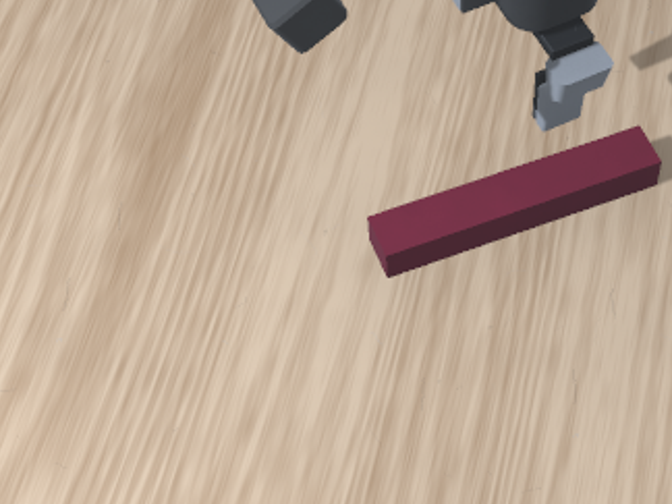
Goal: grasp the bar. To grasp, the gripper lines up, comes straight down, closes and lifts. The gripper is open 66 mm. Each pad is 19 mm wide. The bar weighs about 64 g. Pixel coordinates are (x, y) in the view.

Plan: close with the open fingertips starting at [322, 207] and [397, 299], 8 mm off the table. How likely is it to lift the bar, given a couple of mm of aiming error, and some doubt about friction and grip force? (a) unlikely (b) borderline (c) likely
a
